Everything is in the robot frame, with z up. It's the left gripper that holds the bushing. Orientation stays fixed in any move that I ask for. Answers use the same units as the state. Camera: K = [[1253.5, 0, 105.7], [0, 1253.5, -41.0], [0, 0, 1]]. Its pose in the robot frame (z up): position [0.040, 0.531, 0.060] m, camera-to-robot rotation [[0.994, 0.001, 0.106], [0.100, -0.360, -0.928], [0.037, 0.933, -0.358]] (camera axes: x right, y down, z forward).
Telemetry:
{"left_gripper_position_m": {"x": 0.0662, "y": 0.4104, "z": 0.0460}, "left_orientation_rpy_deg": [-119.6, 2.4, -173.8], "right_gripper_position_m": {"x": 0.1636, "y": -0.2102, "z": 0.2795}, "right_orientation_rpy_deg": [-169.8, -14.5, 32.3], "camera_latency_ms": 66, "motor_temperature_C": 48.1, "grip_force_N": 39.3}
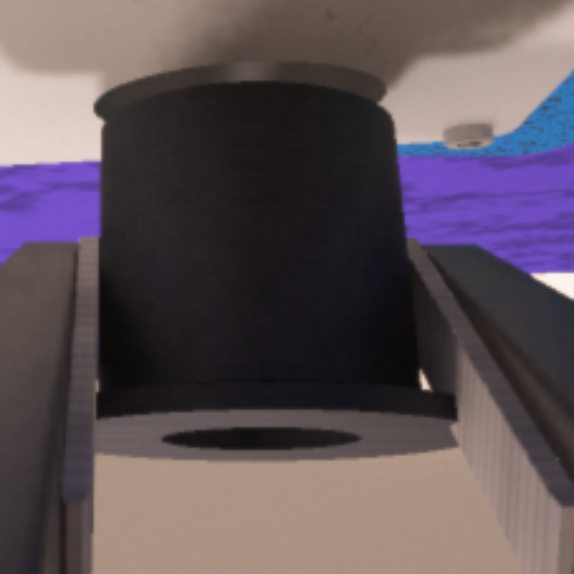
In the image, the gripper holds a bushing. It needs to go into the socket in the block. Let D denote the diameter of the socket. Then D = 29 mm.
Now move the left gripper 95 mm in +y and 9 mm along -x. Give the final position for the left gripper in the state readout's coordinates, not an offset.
{"x": 0.0572, "y": 0.5054, "z": 0.0460}
